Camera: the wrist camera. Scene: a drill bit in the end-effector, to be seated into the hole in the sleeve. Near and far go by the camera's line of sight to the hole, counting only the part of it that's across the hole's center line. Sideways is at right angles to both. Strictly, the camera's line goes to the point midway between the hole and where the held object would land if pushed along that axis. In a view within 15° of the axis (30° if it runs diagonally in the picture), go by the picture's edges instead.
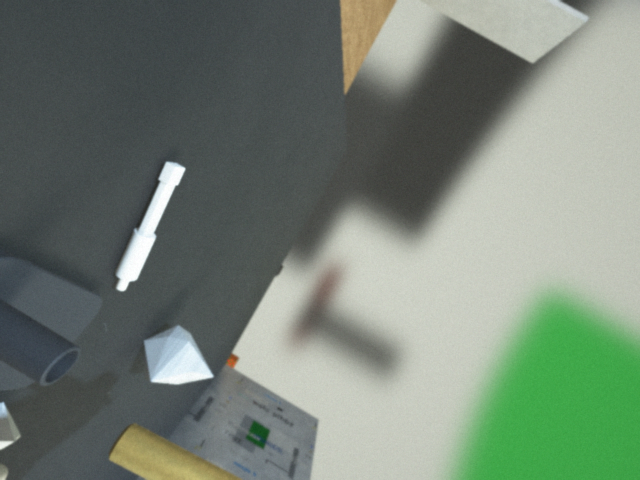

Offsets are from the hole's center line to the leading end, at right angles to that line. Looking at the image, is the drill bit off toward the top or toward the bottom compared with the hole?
It's off toward the bottom of the image.
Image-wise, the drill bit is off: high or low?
Low
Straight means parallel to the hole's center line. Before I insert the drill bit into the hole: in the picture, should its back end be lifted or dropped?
Dropped
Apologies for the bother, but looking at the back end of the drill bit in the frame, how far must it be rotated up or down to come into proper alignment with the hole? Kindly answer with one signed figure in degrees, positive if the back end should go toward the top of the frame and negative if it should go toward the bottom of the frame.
-3°
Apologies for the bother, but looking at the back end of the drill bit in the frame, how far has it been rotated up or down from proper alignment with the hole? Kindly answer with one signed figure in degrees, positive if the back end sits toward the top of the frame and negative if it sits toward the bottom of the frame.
+3°
